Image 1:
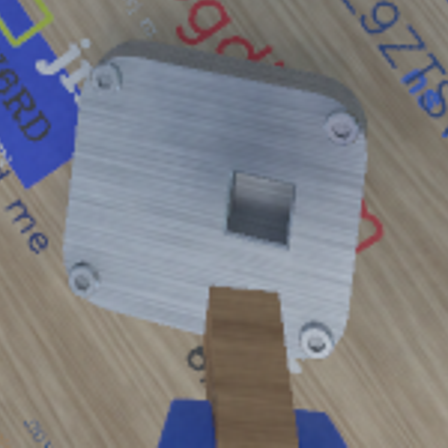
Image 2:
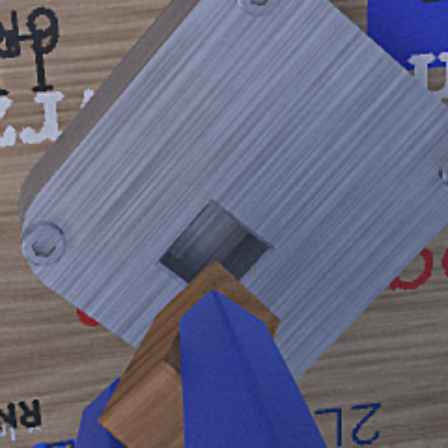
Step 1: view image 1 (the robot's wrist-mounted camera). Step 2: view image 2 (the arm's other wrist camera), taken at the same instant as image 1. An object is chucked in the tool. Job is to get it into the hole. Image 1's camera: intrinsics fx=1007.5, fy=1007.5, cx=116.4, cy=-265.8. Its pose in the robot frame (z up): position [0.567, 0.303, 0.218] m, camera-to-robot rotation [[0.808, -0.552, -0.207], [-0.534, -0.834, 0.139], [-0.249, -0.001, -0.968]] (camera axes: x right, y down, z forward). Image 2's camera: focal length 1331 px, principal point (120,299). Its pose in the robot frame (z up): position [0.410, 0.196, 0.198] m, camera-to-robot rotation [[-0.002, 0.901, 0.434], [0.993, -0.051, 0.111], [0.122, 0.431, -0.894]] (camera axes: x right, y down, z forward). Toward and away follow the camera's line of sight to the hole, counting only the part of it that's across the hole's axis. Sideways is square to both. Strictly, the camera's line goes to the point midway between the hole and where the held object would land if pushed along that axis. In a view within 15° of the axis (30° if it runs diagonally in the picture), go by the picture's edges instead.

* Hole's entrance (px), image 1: (259,209)
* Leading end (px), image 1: (240,312)
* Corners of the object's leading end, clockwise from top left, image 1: (213,285), (274,291), (266,337), (207,332)
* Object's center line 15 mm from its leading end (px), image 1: (247,389)
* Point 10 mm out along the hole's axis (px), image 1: (253,233)
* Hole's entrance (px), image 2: (215,256)
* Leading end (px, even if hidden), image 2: (218,315)
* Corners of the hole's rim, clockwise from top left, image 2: (212,204), (270,249), (218,306), (159,263)
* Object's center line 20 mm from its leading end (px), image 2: (187,382)
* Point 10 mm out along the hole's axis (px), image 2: (227,283)
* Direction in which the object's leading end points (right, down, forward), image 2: [0.26, -0.41, 0.88]
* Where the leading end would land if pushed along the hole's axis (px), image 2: (185,237)
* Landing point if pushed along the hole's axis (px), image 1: (257,238)
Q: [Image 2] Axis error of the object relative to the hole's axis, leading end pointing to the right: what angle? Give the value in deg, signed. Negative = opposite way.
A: 19.6
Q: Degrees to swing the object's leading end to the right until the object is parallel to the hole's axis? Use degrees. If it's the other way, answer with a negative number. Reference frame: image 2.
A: -19.6
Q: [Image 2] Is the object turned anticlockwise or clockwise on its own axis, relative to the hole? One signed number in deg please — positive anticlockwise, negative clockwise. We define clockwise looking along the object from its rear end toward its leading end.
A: -0.3
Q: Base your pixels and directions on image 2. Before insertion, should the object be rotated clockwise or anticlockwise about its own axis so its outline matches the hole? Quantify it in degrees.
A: 0.3° anticlockwise
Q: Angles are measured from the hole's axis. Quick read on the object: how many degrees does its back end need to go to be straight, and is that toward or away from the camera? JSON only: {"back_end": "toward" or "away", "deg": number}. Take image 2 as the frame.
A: {"back_end": "away", "deg": 9.6}
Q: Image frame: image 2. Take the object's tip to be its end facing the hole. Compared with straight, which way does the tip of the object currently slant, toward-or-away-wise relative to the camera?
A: Away from the camera
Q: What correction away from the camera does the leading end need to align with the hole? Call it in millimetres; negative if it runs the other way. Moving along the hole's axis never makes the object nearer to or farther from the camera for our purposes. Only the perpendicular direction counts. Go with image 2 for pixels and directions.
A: 5
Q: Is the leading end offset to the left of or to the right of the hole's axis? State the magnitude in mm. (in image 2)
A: 3 mm left
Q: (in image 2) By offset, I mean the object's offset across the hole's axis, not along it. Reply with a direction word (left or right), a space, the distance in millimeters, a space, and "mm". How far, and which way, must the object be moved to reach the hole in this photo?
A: right 3 mm
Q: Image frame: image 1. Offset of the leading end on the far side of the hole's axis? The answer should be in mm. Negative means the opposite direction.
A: 6
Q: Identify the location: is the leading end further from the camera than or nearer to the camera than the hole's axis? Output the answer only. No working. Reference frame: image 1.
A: Further
